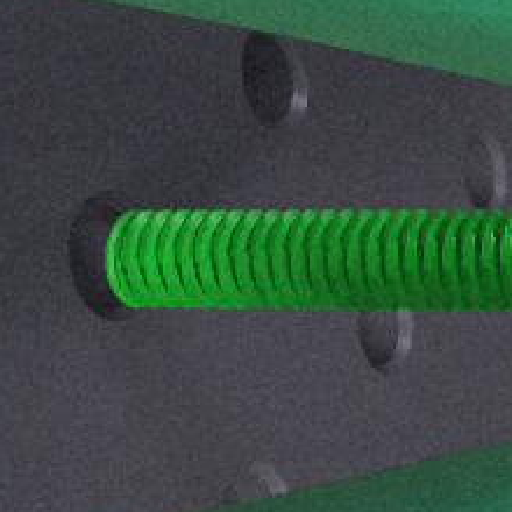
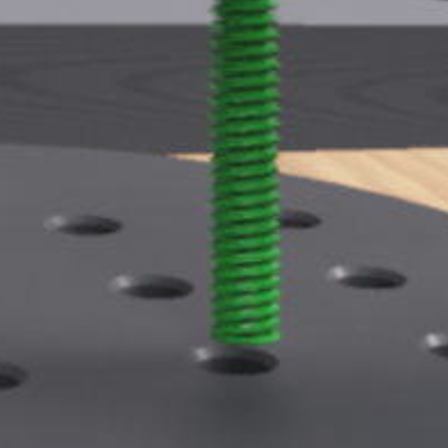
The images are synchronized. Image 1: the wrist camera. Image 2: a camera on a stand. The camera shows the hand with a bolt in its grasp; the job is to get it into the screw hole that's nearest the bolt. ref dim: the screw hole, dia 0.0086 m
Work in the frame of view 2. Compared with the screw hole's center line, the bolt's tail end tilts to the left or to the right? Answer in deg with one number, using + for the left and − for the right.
3
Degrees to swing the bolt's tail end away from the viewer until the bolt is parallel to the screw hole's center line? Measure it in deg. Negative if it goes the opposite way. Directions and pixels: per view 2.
-5
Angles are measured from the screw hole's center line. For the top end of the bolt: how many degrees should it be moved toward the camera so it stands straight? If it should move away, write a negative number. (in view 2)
+5°
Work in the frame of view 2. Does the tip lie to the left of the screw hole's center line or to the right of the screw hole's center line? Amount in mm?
right, 1 mm
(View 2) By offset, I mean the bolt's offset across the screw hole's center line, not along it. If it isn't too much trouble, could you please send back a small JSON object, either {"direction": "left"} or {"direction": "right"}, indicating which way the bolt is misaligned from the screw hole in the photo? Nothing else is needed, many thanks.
{"direction": "right"}
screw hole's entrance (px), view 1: (114, 256)
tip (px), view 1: (132, 258)
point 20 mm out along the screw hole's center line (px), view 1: (334, 238)
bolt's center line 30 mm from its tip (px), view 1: (486, 260)
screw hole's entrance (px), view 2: (232, 360)
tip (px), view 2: (244, 338)
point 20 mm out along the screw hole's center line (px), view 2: (240, 182)
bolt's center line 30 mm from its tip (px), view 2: (244, 60)
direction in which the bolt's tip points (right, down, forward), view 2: [-0.03, 0.92, 0.39]
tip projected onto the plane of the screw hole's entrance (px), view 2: (243, 360)
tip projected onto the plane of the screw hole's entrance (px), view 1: (105, 260)
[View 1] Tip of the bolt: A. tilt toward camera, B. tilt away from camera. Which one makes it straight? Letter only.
B
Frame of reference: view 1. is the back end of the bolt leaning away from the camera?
yes
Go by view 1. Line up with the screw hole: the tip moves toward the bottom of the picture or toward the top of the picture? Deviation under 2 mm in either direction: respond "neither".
neither
